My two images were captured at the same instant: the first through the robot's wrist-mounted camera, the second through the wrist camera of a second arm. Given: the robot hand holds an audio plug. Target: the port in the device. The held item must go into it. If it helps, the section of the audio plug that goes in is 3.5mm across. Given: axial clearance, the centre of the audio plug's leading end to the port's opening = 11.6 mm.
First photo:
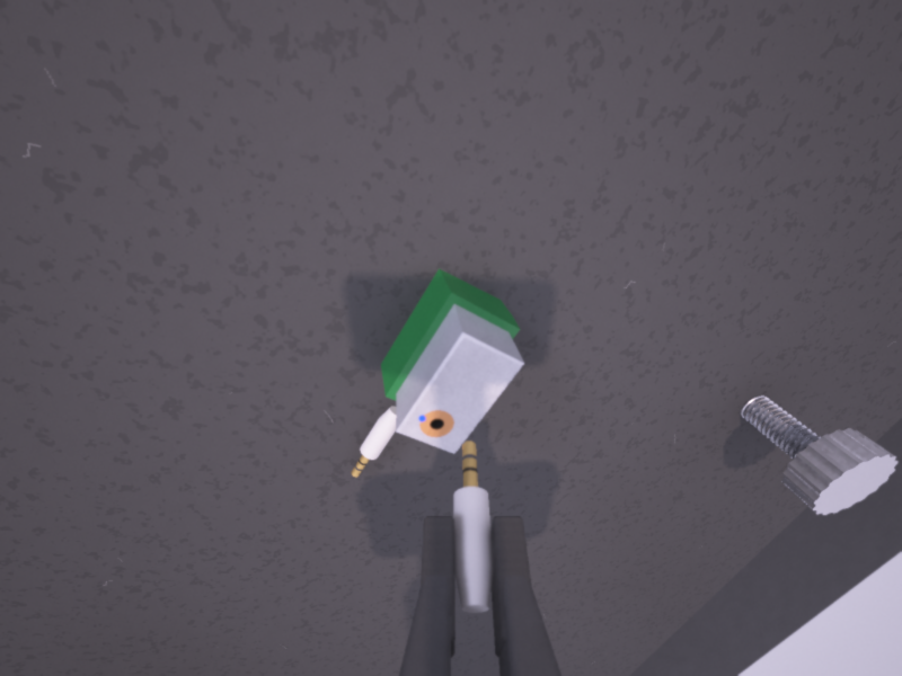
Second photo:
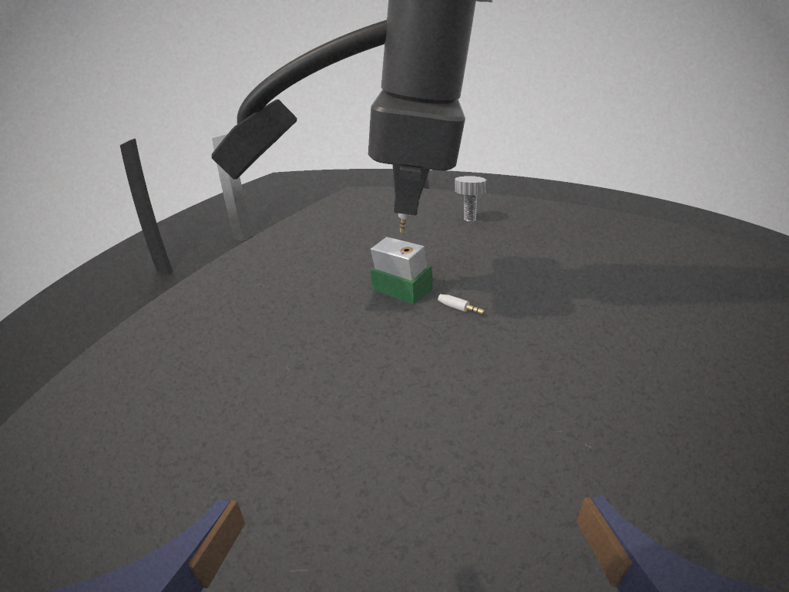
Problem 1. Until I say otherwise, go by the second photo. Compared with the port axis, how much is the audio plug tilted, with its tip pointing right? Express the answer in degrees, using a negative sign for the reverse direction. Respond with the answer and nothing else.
-13

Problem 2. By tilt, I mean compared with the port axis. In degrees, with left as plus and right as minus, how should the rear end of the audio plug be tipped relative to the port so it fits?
+13°

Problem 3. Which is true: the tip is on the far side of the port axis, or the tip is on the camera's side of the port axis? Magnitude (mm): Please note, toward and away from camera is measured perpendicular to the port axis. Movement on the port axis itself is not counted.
far side, 8 mm

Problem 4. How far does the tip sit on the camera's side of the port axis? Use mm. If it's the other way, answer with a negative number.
-8

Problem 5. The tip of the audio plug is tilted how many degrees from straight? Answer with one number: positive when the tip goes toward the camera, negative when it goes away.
-9°
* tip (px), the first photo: (469, 443)
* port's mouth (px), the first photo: (437, 424)
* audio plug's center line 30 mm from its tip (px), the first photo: (473, 569)
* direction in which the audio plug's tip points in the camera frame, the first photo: [0.00, -0.68, 0.73]
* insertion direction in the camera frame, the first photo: [-0.11, -0.47, 0.88]
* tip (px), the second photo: (401, 231)
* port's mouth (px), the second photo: (406, 250)
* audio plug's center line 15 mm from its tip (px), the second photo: (404, 214)
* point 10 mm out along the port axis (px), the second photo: (404, 238)
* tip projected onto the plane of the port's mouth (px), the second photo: (404, 245)
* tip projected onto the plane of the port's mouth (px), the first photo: (463, 415)

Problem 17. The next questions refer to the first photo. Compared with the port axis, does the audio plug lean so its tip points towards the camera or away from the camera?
towards

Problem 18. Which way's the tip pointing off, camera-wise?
Toward the camera.
